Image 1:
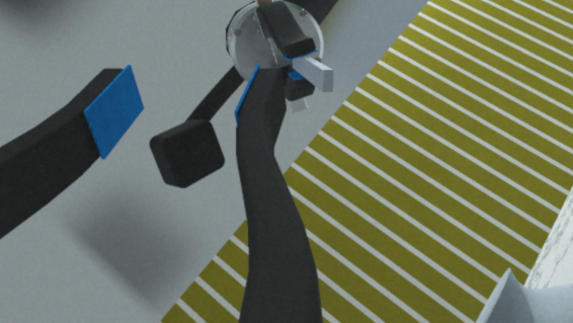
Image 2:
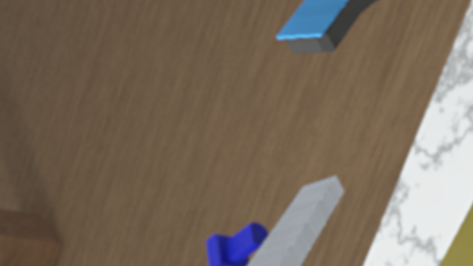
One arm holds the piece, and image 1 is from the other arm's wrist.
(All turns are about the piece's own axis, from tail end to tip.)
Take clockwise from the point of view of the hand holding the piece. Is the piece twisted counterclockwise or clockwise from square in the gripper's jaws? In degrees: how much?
Counterclockwise, 19°

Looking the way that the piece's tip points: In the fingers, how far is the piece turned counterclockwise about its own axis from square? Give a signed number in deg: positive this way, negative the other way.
19

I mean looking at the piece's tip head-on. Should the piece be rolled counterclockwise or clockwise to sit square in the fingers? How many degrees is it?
Counterclockwise, 19°

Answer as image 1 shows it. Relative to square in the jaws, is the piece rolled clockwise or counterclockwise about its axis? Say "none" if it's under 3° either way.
Clockwise
